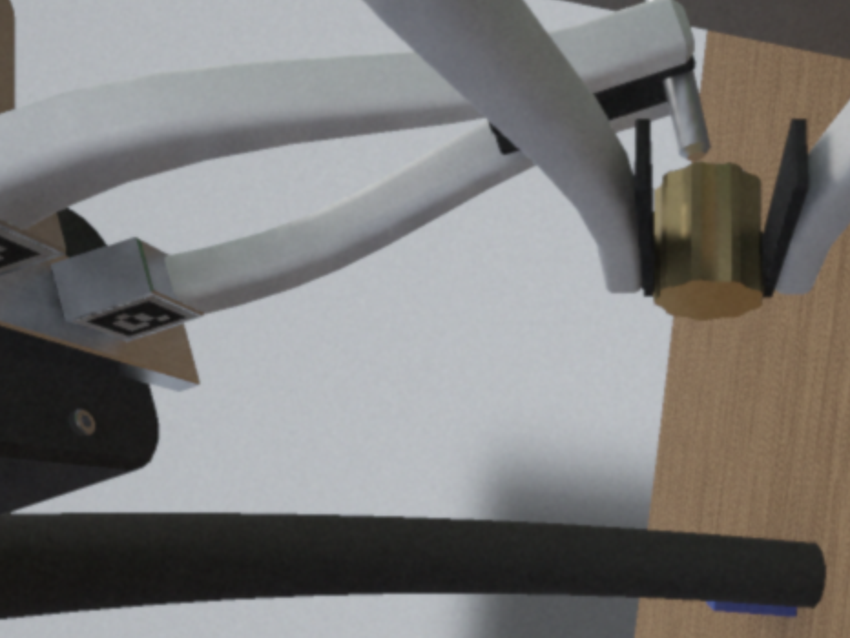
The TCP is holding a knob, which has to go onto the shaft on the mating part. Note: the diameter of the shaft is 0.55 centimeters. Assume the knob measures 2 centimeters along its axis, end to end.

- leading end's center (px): [708, 188]
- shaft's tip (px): [696, 156]
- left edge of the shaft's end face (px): [687, 159]
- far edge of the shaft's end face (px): [697, 160]
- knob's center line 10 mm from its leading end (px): [708, 244]
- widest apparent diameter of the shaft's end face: 19 px
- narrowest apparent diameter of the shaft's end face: 8 px
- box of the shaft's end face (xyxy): [687, 152, 705, 161]
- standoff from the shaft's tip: 6.3 mm
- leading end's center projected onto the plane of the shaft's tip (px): [700, 152]
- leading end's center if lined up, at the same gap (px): [704, 192]

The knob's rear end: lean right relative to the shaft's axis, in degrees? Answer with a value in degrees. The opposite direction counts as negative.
-11

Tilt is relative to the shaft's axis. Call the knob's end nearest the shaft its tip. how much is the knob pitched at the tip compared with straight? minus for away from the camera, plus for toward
-7°

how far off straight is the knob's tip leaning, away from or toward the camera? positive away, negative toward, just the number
+7°

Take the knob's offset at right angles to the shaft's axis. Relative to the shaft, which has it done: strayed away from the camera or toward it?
toward

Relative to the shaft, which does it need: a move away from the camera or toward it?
away
